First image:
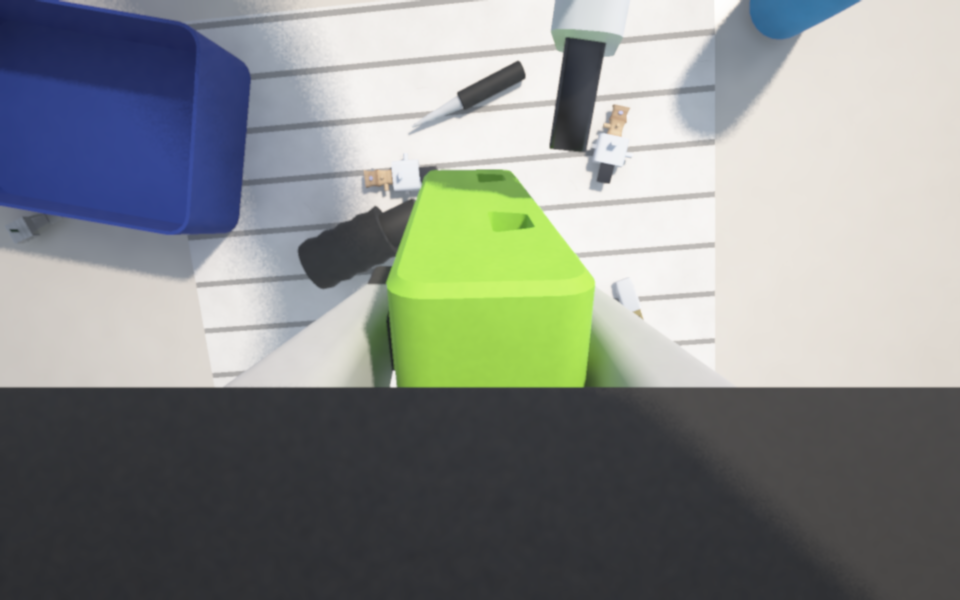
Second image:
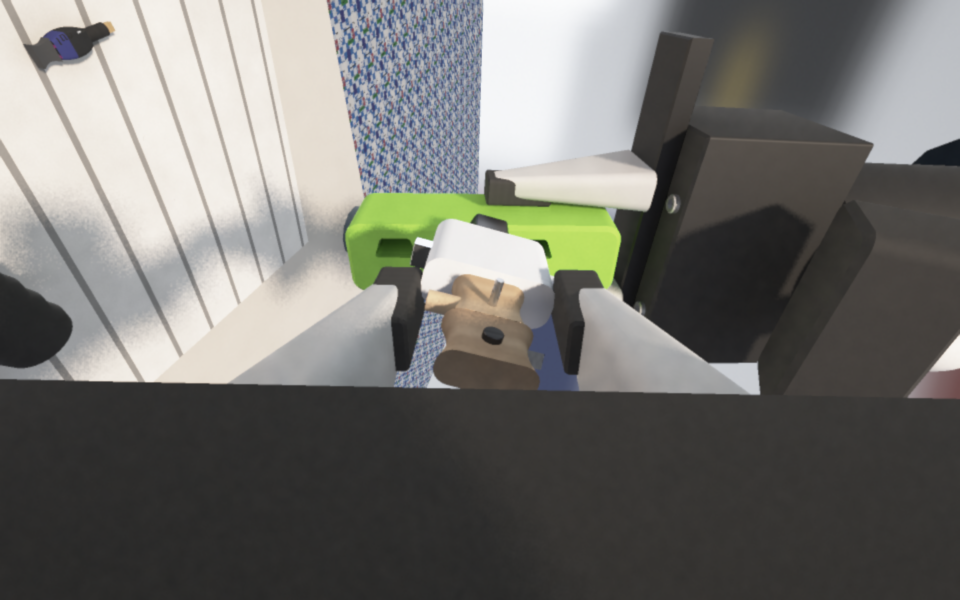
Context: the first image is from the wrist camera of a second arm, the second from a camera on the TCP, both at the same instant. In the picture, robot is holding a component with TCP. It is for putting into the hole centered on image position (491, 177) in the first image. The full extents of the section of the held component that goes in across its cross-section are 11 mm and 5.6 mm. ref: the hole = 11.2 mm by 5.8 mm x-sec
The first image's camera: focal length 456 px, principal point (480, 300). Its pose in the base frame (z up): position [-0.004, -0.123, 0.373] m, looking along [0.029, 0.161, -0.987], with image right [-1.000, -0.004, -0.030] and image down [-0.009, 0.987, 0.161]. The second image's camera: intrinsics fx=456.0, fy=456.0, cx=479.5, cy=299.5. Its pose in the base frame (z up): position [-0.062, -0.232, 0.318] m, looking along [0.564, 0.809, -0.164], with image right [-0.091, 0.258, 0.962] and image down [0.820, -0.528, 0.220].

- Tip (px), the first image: (568, 149)
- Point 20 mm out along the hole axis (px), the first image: (491, 71)
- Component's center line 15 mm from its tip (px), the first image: (586, 40)
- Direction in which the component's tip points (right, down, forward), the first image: [-0.10, 0.92, 0.38]
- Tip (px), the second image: (489, 227)
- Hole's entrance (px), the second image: (395, 248)
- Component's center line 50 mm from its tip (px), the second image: (487, 344)
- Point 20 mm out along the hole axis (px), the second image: (382, 289)
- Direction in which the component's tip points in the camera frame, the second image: [0.02, -0.47, 0.88]
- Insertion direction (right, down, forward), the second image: [0.00, -0.57, 0.82]
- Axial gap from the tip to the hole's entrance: 8.1 mm
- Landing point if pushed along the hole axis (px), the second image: (488, 213)
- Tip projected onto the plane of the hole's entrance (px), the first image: (564, 201)

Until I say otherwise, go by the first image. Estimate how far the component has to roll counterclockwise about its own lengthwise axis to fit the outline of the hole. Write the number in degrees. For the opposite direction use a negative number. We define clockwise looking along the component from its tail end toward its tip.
15

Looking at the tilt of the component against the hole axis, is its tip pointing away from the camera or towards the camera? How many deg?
Towards, 2°

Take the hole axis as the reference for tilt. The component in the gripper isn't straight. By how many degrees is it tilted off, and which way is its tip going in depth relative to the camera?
2°, tip toward the camera

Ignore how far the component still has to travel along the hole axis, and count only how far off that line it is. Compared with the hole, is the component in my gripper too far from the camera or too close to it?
It's too close to the camera.

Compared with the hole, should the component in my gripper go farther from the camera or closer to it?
It should go farther from the camera.

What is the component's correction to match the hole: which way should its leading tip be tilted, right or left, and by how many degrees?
Right, 6 degrees

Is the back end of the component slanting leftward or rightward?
It slants rightward.

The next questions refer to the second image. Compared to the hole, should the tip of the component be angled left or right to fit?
Left.

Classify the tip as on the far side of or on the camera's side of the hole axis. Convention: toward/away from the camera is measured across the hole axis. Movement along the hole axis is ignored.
Camera's side

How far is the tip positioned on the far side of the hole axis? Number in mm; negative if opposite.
-14.5

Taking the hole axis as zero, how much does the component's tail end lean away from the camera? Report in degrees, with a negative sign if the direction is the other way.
-6

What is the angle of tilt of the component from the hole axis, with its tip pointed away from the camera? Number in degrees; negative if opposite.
6
